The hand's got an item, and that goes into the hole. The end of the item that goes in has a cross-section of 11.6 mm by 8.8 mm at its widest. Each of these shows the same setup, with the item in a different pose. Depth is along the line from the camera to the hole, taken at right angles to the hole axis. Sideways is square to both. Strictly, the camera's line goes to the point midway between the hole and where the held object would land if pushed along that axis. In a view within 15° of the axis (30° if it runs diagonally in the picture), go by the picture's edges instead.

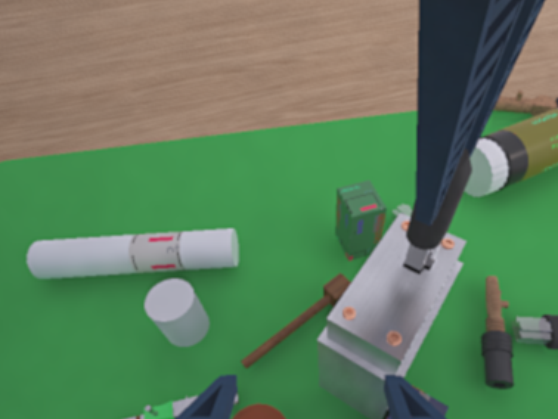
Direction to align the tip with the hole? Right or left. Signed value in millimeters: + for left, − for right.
0.0

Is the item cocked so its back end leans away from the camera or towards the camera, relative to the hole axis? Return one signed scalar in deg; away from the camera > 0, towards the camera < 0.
0

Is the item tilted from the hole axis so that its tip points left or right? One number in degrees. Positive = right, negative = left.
0

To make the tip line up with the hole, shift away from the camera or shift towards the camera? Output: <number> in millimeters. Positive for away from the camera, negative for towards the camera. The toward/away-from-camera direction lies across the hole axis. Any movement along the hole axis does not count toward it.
0.0

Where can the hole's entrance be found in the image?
[417, 258]

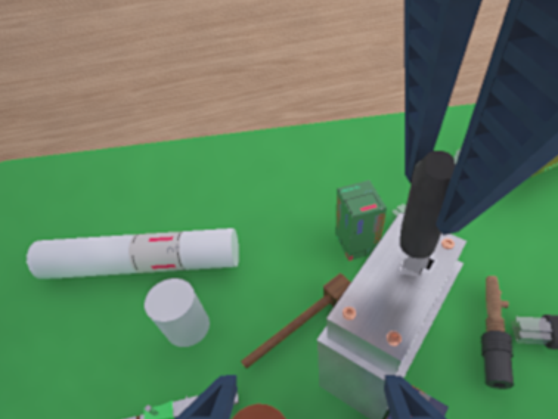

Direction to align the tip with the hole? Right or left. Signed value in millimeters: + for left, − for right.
-2.3

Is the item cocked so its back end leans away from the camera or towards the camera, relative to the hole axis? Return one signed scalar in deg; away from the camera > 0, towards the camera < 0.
-1

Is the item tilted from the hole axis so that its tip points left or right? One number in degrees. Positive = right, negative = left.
0

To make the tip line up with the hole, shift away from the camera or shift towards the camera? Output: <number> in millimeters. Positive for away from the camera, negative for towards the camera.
4.9

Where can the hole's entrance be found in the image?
[417, 258]

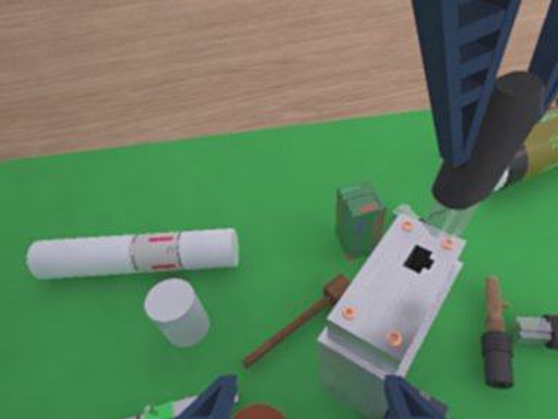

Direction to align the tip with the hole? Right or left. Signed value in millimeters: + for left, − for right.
3.9

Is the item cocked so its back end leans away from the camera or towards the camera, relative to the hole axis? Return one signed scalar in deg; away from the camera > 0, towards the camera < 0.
0

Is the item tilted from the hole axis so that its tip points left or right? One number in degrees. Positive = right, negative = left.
-5

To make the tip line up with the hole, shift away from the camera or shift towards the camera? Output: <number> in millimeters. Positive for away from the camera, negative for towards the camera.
5.6

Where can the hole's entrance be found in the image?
[417, 258]
